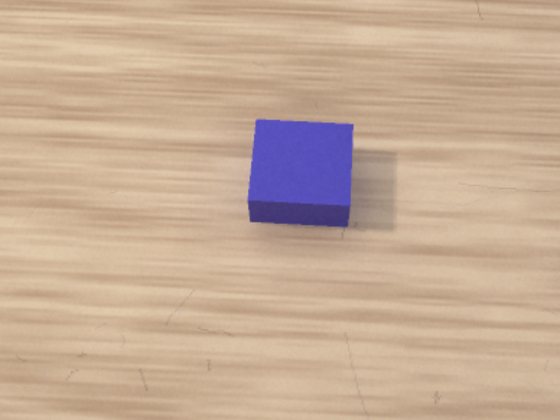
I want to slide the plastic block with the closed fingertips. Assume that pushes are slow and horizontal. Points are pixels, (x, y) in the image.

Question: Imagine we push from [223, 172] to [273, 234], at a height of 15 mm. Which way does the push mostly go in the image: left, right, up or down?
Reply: down

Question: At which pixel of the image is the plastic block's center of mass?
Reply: [301, 172]

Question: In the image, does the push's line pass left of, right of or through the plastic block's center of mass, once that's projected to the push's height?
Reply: Left of it

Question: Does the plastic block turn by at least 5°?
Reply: Yes.
